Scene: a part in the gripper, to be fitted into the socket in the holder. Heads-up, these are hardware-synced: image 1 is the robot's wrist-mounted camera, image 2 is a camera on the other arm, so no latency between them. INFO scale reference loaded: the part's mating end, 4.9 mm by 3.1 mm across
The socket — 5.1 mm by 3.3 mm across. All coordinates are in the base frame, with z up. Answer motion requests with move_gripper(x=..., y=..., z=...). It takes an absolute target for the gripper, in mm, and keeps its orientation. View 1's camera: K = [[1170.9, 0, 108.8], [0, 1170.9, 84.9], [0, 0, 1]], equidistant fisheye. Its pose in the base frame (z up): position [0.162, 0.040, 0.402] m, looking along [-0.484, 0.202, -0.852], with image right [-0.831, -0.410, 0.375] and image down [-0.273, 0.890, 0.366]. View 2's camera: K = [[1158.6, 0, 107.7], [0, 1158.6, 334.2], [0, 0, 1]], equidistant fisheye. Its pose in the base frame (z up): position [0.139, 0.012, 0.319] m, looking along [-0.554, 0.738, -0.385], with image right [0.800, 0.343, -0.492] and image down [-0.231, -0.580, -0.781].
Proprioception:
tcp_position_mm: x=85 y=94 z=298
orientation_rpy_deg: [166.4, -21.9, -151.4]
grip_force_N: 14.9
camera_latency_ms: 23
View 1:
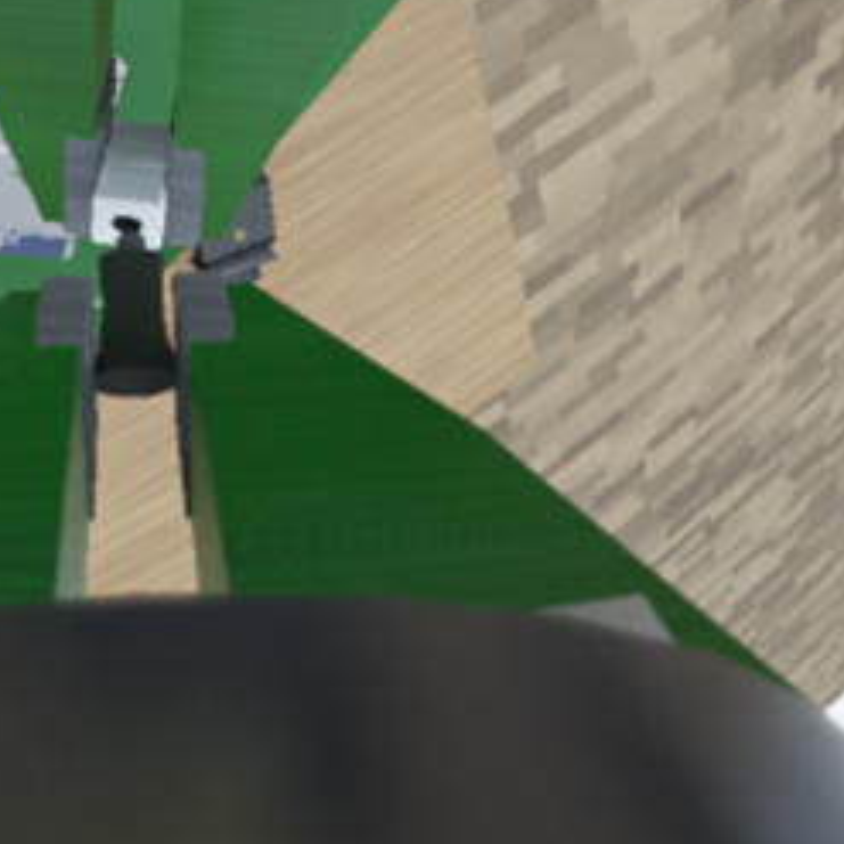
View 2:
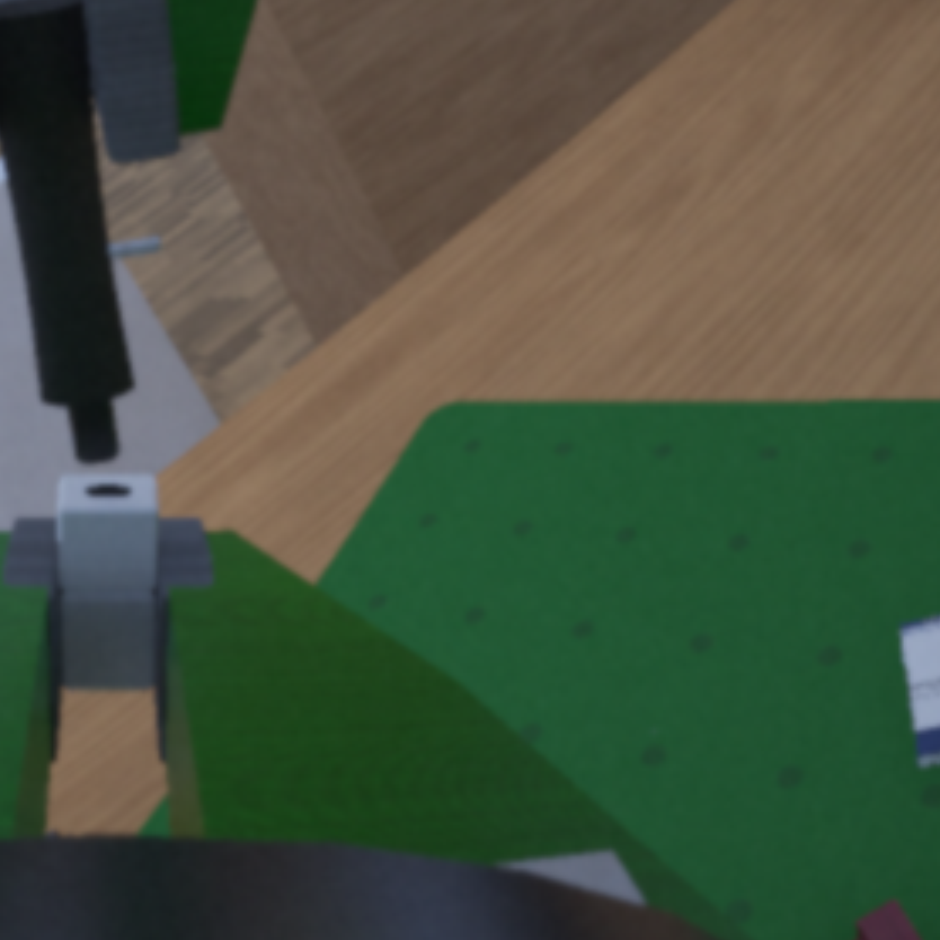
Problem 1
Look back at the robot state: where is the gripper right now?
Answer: x=85 y=94 z=298

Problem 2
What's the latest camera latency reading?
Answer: 23 ms
